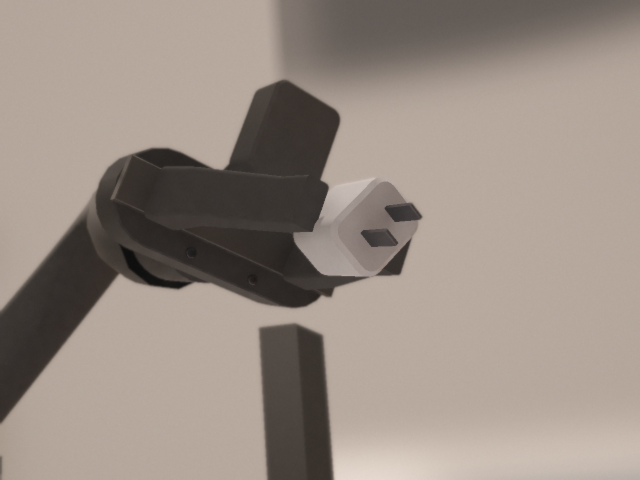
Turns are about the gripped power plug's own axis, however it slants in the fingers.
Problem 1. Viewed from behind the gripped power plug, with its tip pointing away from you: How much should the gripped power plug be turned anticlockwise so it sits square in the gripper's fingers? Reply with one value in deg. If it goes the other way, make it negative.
-25

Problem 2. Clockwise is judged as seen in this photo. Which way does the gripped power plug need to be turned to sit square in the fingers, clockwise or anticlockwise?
Anticlockwise

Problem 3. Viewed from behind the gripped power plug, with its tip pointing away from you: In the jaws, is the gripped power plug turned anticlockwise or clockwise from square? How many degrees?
Anticlockwise, 25°
